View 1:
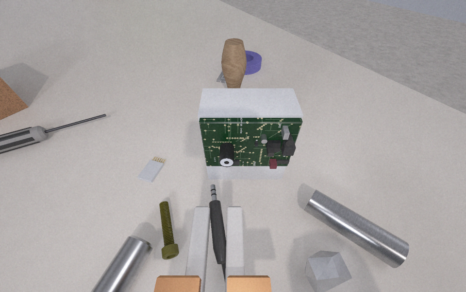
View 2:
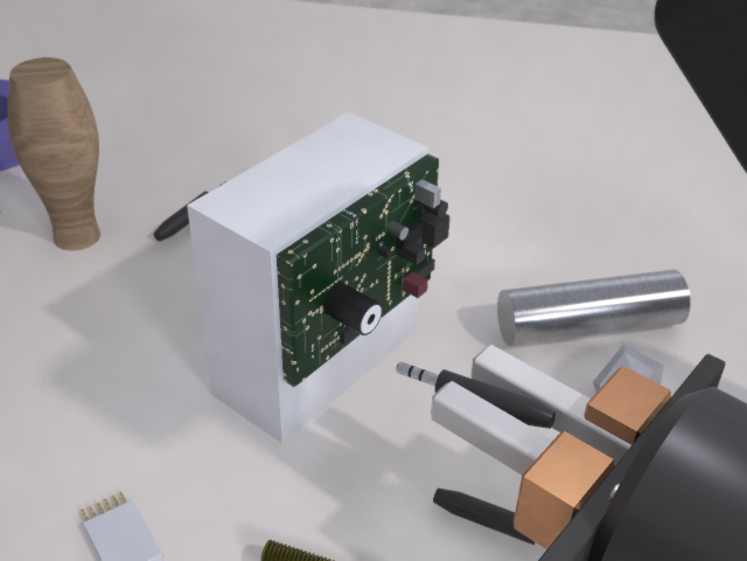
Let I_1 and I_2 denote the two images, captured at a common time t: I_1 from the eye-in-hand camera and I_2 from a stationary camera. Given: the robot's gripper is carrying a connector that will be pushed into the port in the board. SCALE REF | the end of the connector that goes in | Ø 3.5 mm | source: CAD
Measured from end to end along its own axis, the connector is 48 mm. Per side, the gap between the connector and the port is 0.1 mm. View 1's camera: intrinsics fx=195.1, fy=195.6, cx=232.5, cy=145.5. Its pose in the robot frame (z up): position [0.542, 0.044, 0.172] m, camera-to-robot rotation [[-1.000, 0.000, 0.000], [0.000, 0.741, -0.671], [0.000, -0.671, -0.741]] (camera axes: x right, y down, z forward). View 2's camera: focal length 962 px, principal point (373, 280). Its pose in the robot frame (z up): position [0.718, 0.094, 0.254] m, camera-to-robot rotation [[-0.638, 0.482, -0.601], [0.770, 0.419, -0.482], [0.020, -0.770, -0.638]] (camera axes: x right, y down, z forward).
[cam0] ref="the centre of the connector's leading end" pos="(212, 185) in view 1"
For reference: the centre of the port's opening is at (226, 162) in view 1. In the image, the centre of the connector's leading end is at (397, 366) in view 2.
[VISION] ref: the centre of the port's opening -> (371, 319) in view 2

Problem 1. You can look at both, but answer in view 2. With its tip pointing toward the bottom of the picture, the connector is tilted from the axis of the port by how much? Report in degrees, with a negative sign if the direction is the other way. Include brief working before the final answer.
Tip at (397, 366)
30 mm back along its center line: (491, 399)
If it were straight, that would be at (481, 416)
The difference has a component of 19.9 px toward the top of the picture
At about 3.58 px/mm, that's 19.9 / 3.58 = 5.6 mm
Its rear end leans asin(5.6 / 30) = 11° that way, so its tip points toward the bottom of the picture
Answer: 11
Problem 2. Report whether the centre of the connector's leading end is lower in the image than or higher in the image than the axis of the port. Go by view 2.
lower
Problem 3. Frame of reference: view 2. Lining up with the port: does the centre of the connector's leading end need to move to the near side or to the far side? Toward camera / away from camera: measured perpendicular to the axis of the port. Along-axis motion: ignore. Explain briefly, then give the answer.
View 2: tip at (397, 366), port at (371, 319)
View 1: tip at (212, 185), port at (226, 162)
Let g be the gap along the axis, d the offset away from view 2's camera, and s the offset downward in view 2
s ≈ 8.3 mm
In view 2 it looks 13.8 mm out along the axis: 0.88 g + 0.47 d - 0.01 s = 13.8
In view 1 it looks -9.2 mm across the axis (right is positive): 0.67 d - 0.74 s = -9.2
Solving: g = 18.2 mm, d = -4.6 mm
Answer: far side
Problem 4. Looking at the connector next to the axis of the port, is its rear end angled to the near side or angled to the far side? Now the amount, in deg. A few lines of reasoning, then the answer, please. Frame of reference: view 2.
If it were straight, the connector would be seen about 65° from end-on
It's seen about 68° from end-on
Its rear end leans 68 - 65 = 3° to the far side, so its tip points to the near side
Answer: far side, 3 deg
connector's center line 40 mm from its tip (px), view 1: (219, 245)
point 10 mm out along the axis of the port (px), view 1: (226, 173)
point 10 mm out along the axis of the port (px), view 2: (396, 333)
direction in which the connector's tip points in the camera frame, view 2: [-0.87, -0.27, 0.42]
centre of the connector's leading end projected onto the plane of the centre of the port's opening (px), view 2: (351, 339)
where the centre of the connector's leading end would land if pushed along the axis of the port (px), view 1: (214, 164)
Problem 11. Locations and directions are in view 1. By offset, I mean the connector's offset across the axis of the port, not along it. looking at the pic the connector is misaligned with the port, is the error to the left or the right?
to the left
